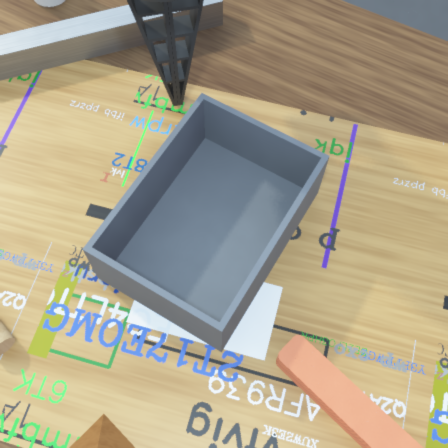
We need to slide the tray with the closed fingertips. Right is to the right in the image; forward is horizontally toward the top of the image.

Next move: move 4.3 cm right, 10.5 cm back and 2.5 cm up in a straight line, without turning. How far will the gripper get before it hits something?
About 2.8 cm
